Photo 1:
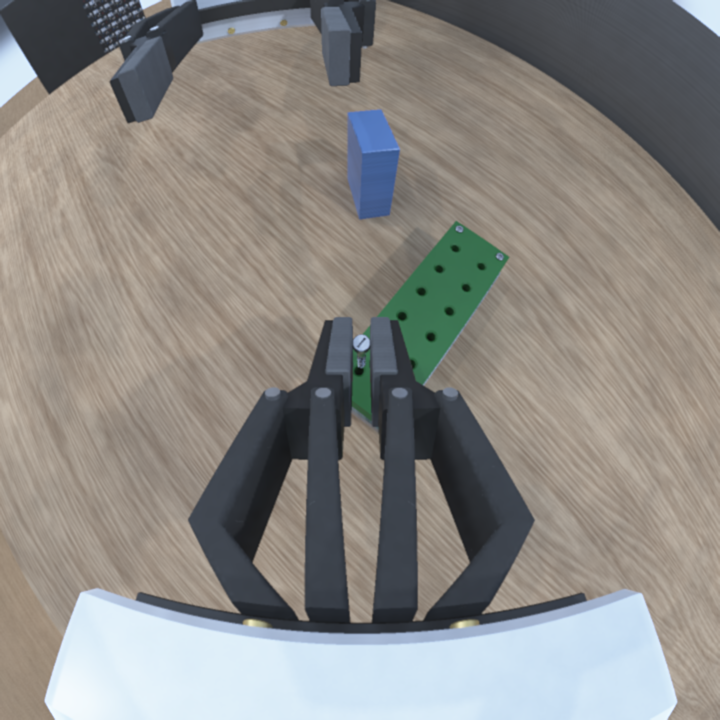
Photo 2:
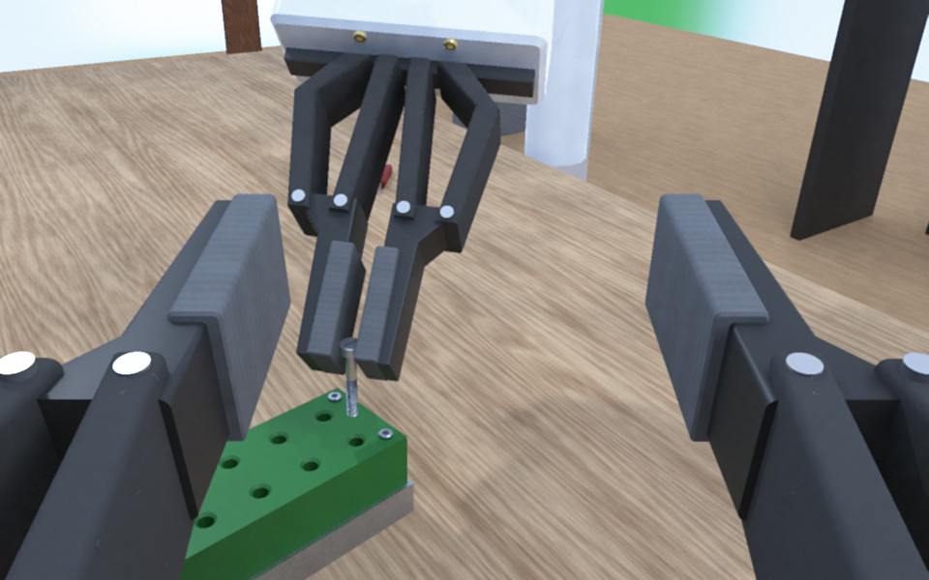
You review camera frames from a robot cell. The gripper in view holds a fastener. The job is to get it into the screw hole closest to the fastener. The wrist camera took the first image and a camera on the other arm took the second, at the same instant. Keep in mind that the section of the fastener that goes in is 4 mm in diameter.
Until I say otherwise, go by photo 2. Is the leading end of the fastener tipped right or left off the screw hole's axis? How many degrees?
left, 1 deg

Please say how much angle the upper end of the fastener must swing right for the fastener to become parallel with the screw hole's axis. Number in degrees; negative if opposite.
-1

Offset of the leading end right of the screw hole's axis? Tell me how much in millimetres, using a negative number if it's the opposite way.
-0.9

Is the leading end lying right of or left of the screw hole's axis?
left
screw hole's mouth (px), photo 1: x=359, y=370
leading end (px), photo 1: x=361, y=363
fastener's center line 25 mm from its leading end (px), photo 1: x=361, y=346
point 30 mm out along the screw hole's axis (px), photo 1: x=360, y=353
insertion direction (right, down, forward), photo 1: [-0.03, 0.27, 0.96]
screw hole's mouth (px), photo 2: x=356, y=440
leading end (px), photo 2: x=352, y=413
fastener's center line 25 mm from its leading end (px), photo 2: x=350, y=354
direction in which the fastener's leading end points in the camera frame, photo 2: [-0.05, 0.87, 0.50]
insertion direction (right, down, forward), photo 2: [-0.02, 0.89, 0.46]
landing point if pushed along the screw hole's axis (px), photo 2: x=353, y=440
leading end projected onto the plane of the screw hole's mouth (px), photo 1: x=360, y=369

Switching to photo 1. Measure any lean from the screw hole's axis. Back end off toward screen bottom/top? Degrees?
Toward screen top, 2°
